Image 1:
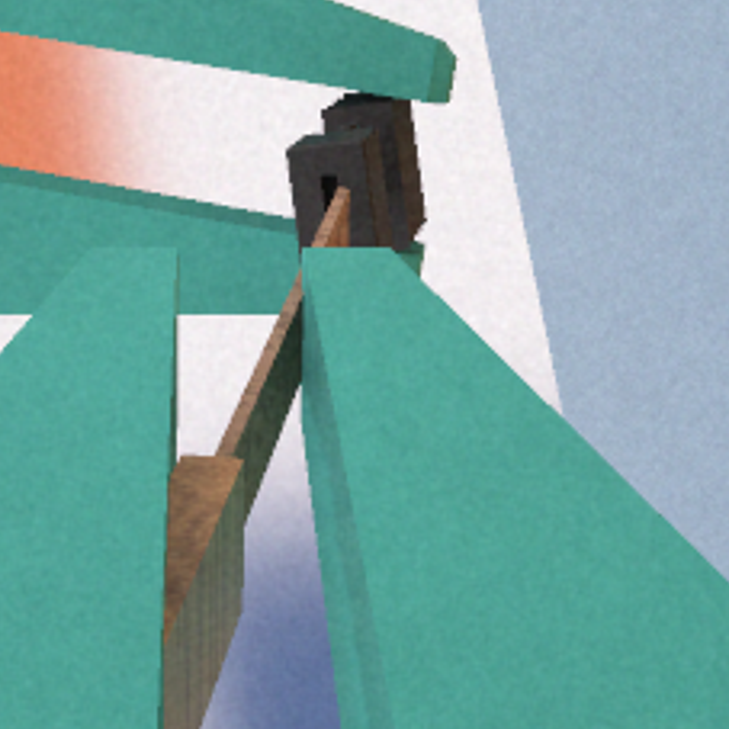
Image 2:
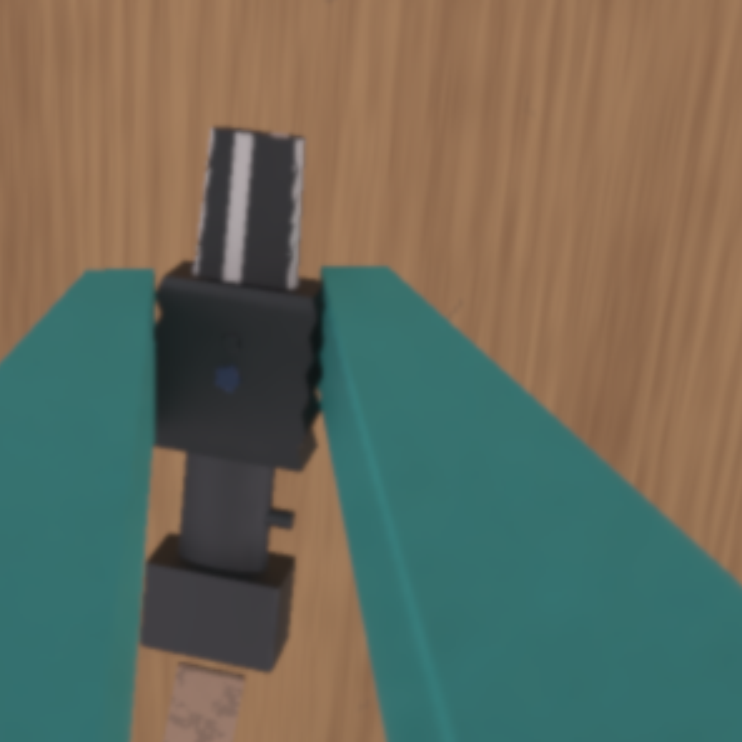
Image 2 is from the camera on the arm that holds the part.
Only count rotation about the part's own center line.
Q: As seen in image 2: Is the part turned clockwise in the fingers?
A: yes
